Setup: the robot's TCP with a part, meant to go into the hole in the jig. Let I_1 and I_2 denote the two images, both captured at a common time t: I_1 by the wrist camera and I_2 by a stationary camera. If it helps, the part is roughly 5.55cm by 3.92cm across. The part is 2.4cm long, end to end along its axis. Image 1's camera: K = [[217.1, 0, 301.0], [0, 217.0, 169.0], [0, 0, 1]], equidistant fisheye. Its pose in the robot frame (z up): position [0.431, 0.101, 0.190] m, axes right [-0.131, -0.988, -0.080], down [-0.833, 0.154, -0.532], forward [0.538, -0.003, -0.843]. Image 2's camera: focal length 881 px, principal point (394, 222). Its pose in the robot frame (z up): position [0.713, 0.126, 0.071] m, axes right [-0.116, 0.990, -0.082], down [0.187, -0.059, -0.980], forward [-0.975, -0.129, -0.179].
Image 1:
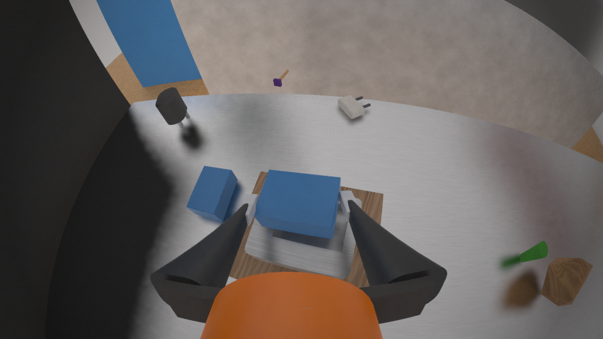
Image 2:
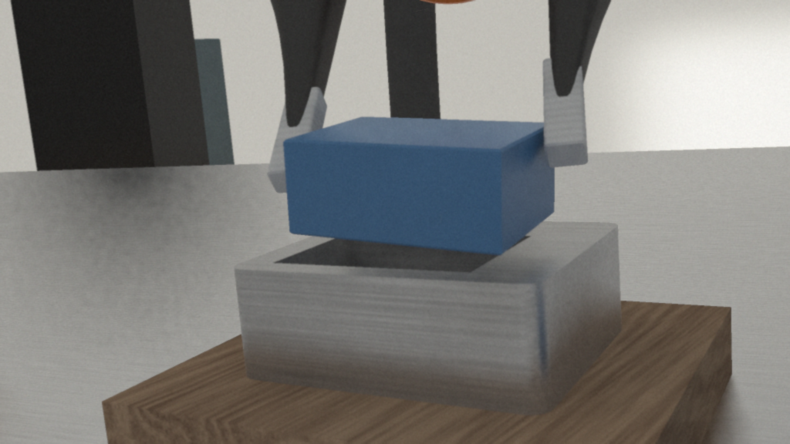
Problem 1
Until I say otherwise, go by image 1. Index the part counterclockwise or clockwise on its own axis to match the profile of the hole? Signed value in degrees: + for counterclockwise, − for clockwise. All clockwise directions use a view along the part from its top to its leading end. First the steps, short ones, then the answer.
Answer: Across its leading end, its midline runs from (270, 205) to (336, 215)
Matched to the hole, that would run from (270, 204) to (335, 216)
So it's rolled about 2° counterclockwise
=> -2
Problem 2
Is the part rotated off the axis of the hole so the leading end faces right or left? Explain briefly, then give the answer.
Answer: Leading end at (301, 210)
20 mm back along its center line: (297, 198)
If it were straight, that would be at (299, 199)
The difference has a component of 1.4 px left
At about 1.41 px/mm, that's 1.4 / 1.41 = 1.0 mm
Its top leans asin(1.0 / 20) = 3° that way, so its leading end points right
=> right
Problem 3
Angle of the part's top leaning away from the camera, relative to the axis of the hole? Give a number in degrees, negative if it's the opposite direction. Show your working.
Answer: If it were straight, the part would be seen about 22° from end-on
It's seen about 26° from end-on
Its top leans 26 - 22 = 4° away from the camera, so its leading end points towards the camera
=> 4
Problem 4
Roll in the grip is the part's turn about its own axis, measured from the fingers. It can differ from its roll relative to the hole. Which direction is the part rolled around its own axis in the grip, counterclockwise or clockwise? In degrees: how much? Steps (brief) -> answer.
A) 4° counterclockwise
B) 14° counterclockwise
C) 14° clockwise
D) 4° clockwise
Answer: Across its leading end, its midline runs from (270, 205) to (336, 215)
Square in the fingers, that would run from (268, 212) to (336, 207)
So it's rolled about 14° clockwise
=> C
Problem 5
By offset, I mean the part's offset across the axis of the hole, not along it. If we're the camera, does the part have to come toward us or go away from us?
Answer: toward us
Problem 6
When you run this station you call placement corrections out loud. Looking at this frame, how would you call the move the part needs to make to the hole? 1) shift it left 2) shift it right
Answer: 2
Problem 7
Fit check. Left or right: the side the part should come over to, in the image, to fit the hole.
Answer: Right
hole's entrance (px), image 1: (312, 221)
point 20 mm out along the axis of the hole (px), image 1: (311, 212)
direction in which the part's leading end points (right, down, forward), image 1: [0.14, 0.58, 0.80]
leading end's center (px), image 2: (424, 224)
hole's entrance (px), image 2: (403, 249)
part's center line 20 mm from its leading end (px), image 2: (422, 145)
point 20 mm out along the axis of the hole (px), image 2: (397, 174)
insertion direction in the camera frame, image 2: [0.08, 0.98, 0.18]
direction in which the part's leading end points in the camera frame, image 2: [0.04, 0.97, 0.26]
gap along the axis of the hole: 7.8 mm
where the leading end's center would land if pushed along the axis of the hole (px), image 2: (427, 254)
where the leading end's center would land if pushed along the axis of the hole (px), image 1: (302, 213)
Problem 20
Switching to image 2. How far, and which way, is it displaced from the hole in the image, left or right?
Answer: 5.9 mm right
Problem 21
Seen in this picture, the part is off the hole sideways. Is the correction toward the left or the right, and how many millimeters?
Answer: Toward the left, 5.9 mm
